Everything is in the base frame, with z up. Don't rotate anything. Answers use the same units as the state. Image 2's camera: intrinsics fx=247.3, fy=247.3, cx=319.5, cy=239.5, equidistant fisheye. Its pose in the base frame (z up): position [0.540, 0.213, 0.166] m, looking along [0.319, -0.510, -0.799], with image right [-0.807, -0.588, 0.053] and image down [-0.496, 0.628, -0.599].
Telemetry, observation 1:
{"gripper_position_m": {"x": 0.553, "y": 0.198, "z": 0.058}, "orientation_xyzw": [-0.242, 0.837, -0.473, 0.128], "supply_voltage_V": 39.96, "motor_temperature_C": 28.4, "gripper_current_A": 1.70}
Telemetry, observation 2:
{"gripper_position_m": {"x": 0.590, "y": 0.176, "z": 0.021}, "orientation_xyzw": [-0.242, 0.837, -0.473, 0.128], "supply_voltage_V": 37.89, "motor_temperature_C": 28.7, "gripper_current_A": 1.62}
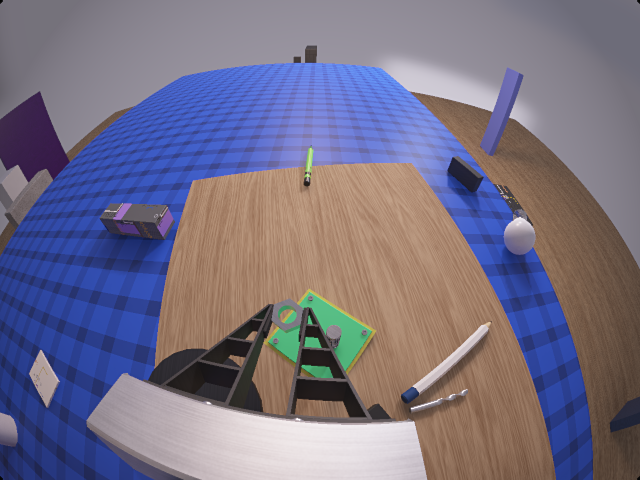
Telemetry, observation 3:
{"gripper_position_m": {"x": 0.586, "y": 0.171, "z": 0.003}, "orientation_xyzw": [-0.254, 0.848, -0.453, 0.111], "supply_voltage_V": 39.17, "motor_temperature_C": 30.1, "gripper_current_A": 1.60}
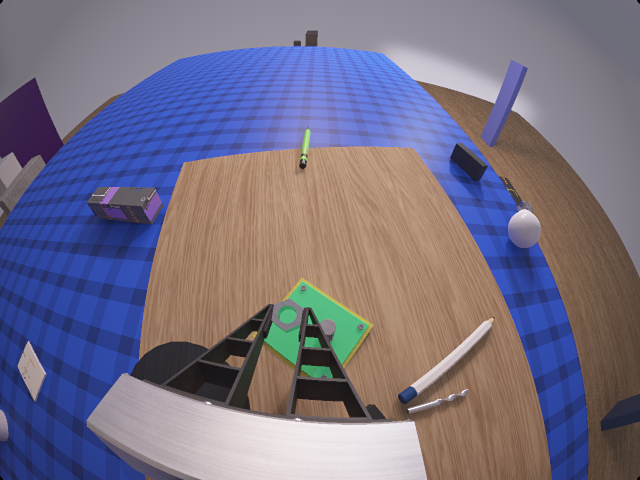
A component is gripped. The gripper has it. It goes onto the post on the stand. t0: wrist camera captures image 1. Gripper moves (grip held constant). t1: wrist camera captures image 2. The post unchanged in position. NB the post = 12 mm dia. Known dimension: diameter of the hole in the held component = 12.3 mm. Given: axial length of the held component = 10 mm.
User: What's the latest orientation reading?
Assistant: [-0.254, 0.848, -0.453, 0.111]
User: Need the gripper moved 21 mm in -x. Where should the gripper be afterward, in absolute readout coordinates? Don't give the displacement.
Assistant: {"x": 0.565, "y": 0.171, "z": 0.003}
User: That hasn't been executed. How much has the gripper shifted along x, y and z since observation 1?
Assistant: {"x": 0.033, "y": -0.027, "z": -0.055}
